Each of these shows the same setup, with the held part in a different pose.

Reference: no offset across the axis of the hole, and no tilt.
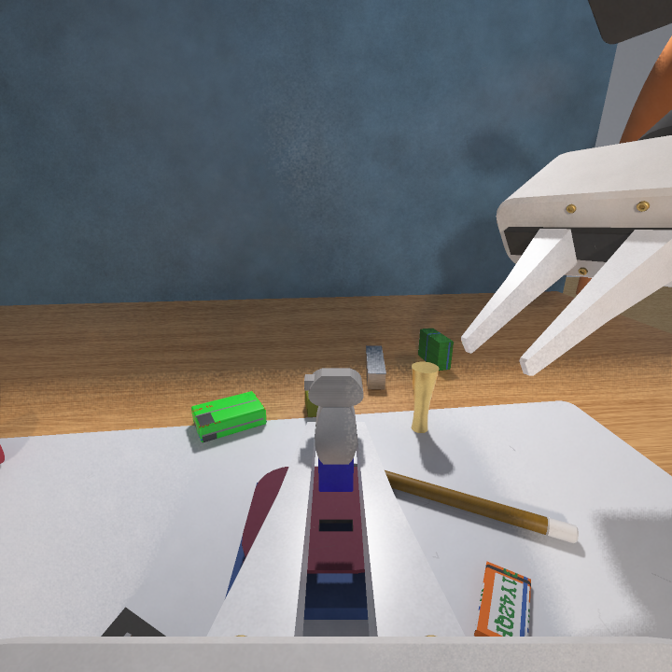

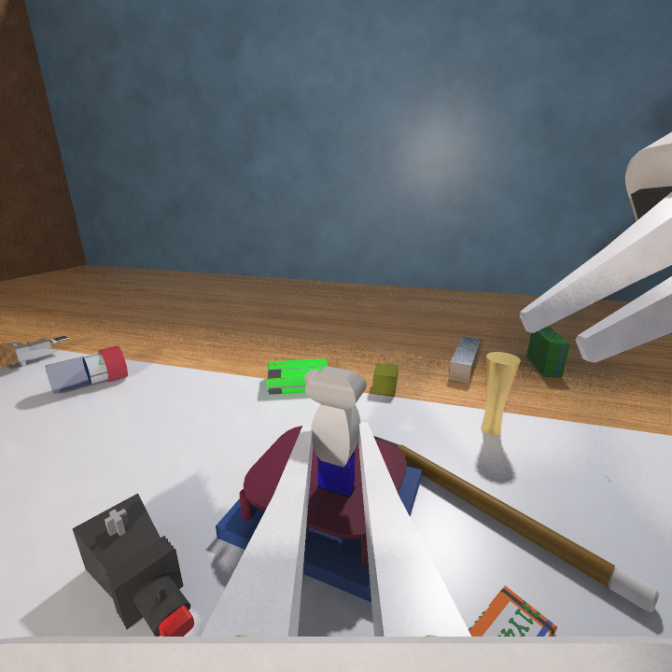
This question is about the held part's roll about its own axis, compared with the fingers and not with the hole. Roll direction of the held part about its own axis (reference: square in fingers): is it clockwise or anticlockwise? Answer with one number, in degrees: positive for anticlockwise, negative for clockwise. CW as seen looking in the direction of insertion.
-23
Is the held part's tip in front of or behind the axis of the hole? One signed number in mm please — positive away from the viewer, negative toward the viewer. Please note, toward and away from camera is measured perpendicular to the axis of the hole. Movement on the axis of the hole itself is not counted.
-0.1
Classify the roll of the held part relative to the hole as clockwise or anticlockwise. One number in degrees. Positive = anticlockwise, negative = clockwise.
0
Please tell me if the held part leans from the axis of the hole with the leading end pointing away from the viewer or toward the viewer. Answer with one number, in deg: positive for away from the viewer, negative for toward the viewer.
0
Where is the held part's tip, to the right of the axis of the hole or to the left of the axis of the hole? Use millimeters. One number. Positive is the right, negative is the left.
0.0
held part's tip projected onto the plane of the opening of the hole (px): [336, 487]
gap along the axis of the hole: 0.1 mm

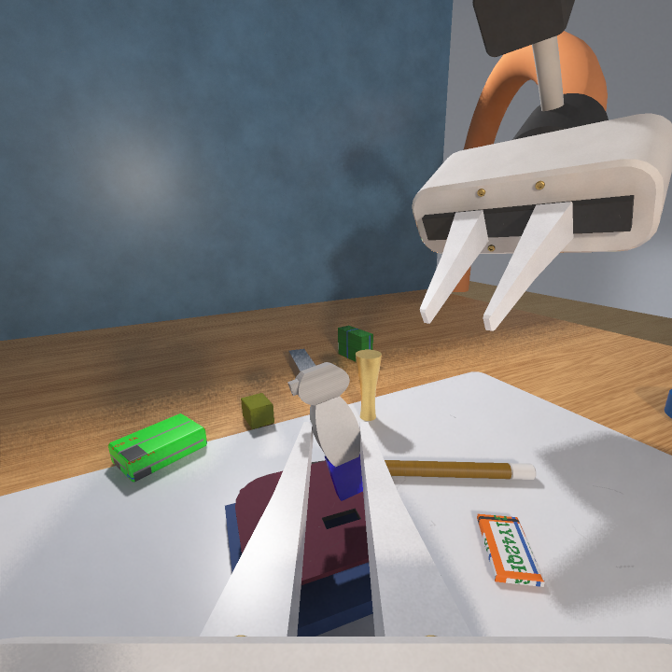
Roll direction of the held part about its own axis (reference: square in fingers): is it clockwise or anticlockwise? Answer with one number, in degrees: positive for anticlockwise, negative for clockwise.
17
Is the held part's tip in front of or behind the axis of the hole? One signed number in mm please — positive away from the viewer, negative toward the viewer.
3.1
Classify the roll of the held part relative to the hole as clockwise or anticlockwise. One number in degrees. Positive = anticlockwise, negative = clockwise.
-2
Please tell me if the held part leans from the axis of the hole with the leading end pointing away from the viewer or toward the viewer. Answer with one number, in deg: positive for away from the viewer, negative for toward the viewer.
-8
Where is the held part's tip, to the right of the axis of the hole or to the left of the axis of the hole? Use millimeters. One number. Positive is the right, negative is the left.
6.0
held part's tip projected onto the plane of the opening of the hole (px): [354, 513]
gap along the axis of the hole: 11.9 mm

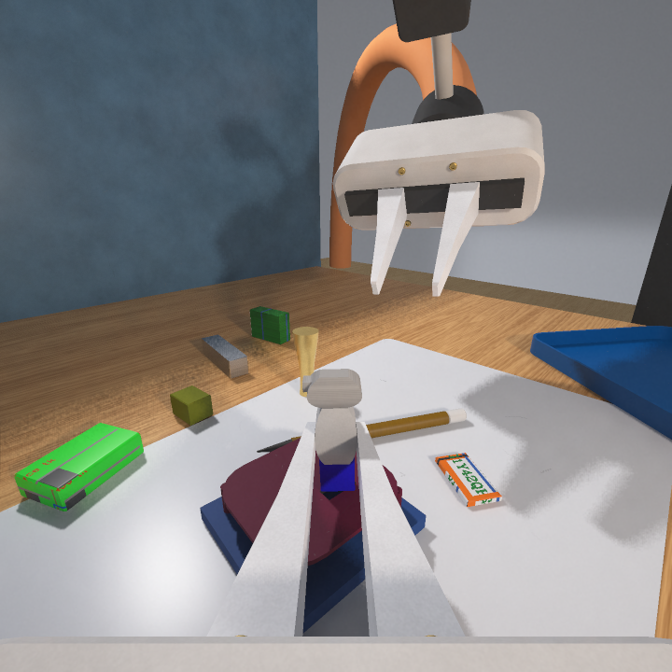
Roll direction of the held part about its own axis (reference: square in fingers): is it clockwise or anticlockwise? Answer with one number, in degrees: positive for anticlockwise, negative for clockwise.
0
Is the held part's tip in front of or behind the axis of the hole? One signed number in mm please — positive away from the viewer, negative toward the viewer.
0.0
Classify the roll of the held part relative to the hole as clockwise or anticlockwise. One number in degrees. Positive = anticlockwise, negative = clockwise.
-40
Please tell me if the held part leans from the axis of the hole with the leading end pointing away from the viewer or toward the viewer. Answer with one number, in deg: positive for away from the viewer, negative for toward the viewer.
1
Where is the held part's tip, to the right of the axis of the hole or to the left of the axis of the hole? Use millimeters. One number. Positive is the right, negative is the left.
-0.1
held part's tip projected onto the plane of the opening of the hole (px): [337, 487]
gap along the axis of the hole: 0.4 mm

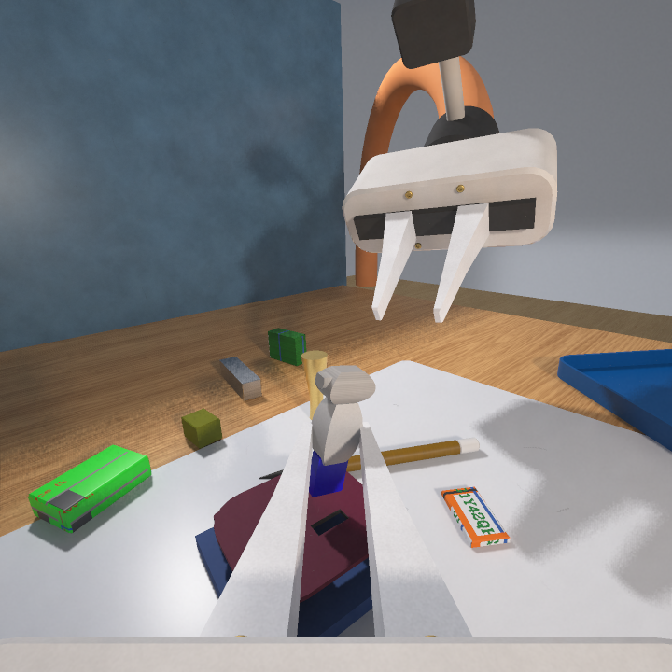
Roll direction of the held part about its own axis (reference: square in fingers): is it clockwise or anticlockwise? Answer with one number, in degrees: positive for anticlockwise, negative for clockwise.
30
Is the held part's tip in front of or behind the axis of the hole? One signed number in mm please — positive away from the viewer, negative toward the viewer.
5.4
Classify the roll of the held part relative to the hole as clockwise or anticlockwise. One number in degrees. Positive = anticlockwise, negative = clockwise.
-5
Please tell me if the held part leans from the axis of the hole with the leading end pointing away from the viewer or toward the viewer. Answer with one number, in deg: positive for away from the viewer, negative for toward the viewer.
-3
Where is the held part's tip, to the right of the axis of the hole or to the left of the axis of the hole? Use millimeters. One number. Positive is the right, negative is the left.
-1.9
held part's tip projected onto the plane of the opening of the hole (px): [325, 512]
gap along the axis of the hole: 12.6 mm

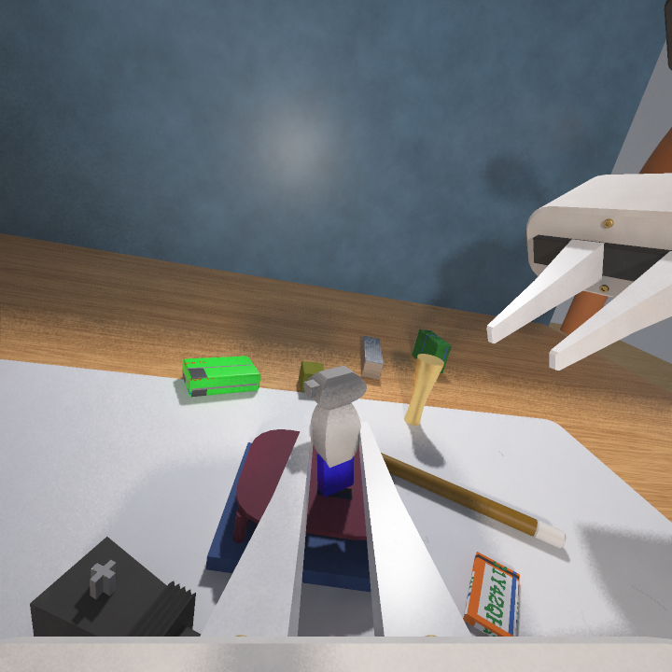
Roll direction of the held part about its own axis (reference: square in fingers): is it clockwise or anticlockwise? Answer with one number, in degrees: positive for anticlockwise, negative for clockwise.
30
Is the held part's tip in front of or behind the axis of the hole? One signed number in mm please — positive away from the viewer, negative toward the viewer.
0.0
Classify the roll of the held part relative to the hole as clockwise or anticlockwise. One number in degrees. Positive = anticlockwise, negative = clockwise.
30
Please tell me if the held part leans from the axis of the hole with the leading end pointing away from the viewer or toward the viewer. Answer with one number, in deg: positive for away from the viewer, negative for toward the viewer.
3
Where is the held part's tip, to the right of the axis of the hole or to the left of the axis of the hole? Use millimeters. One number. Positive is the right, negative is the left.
0.0
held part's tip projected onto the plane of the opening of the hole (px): [334, 491]
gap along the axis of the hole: 2.5 mm
